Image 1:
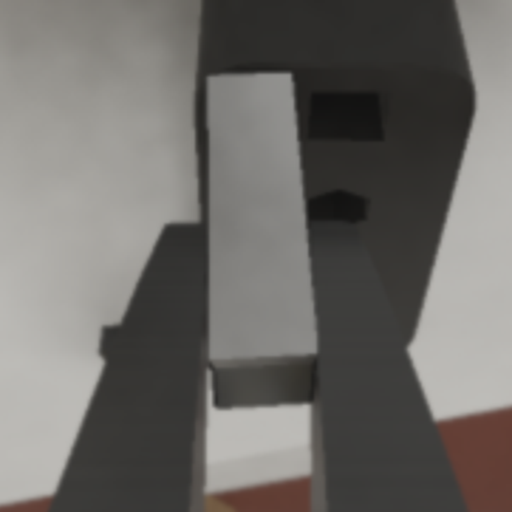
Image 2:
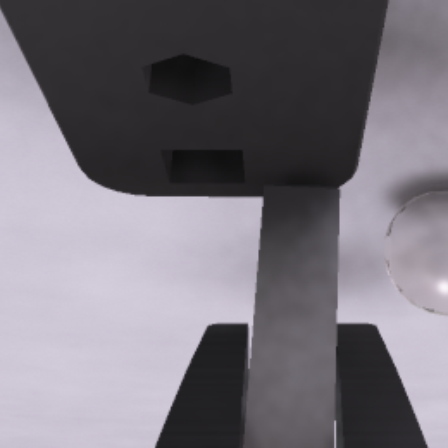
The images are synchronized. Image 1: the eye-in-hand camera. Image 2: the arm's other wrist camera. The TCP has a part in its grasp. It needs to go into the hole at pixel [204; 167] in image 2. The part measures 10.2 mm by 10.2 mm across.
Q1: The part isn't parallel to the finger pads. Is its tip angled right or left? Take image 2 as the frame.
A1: right
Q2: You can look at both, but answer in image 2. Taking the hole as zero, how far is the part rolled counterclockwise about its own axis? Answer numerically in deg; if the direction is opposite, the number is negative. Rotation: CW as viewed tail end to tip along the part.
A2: 1
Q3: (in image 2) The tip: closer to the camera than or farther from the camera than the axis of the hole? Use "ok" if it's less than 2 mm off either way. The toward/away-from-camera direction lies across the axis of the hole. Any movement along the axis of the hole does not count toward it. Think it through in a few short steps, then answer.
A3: Image 2: tip at (301, 197), hole at (204, 167)
Image 1: tip at (249, 97), hole at (348, 116)
Let g be the gap along the axis, d the offset away from image 2's camera, and s the offset to the right in image 2
s ≈ 13.4 mm
In image 2 it looks 3.4 mm out along the axis: 0.91 g + 0.42 d - 0.03 s = 3.4
In image 1 it looks -3.3 mm out along the axis: 0.8 g - 0.59 d - 0.1 s = -3.3
Solving: g = 1.6 mm, d = 5.5 mm
So: farther
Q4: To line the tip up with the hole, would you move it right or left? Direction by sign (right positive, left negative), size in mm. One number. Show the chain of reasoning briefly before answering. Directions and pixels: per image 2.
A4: Tip at (301, 197), hole at (204, 167)
Gap along the axis ≈ 1.7 mm
Pushed straight in, it lands at (301, 186)
Its miss has a component of 97.7 px right
Scale that way ≈ 7.28 px/mm
Offset = 97.7 / 7.28 = 13.4 mm
So: -13.4
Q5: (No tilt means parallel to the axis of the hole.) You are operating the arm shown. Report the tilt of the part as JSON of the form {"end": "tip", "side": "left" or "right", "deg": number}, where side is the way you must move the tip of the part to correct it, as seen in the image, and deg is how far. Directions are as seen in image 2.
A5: {"end": "tip", "side": "left", "deg": 3}
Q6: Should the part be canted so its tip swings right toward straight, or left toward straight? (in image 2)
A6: Left
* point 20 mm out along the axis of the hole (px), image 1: (361, 258)
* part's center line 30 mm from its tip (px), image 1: (261, 333)
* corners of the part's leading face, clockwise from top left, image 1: (213, 75), (286, 72), (284, 118), (215, 121)
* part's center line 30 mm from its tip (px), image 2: (289, 436)
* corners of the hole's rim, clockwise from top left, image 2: (160, 149), (242, 150), (245, 183), (169, 183)
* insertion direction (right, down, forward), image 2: [-0.01, -0.82, 0.57]
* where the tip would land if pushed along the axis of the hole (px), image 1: (250, 87)
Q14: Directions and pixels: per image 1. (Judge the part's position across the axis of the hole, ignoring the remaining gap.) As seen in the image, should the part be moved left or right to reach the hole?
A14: Right
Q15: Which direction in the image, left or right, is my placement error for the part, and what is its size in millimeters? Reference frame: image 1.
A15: Left, 12.8 mm
